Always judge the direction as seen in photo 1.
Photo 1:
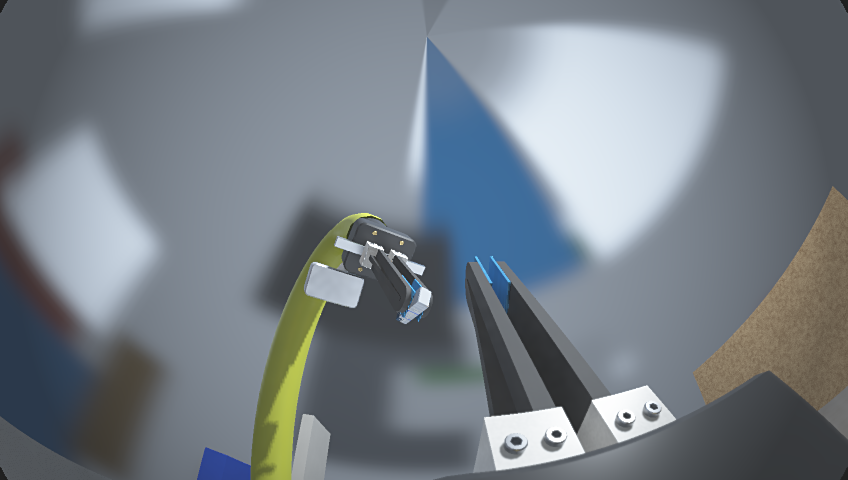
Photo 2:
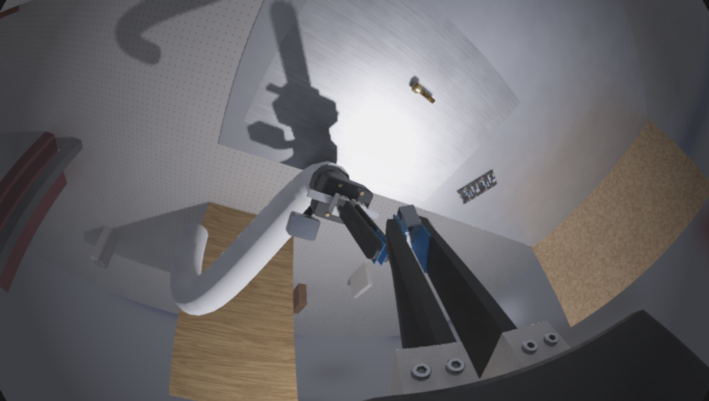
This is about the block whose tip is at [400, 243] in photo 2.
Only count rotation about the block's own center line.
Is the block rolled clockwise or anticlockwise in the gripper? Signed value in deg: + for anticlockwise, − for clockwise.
-13
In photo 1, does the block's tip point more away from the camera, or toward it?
toward
